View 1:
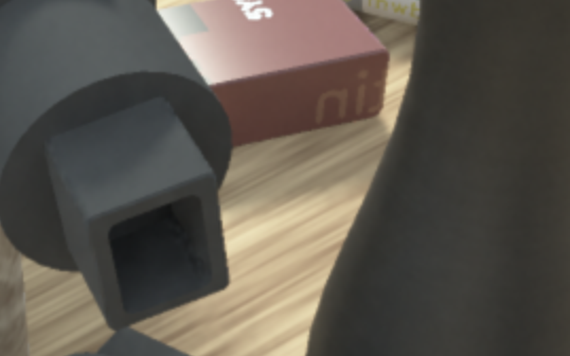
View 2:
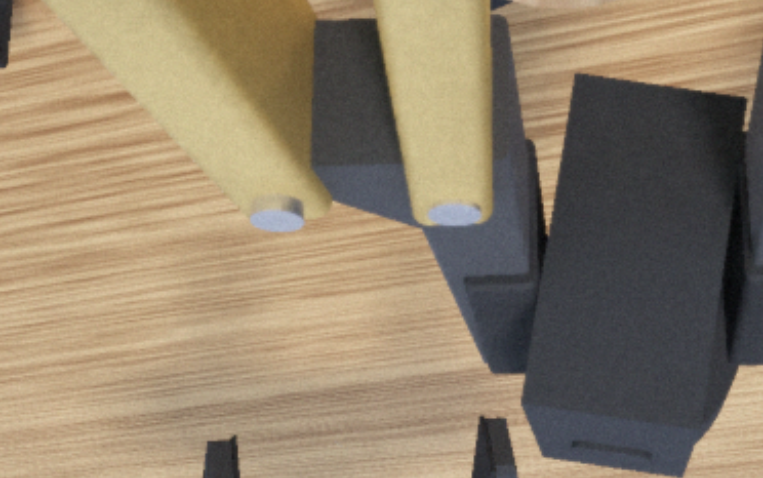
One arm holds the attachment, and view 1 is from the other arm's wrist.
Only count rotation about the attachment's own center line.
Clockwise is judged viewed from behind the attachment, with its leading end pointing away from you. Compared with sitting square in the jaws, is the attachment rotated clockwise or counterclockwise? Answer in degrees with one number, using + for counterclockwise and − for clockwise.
-11
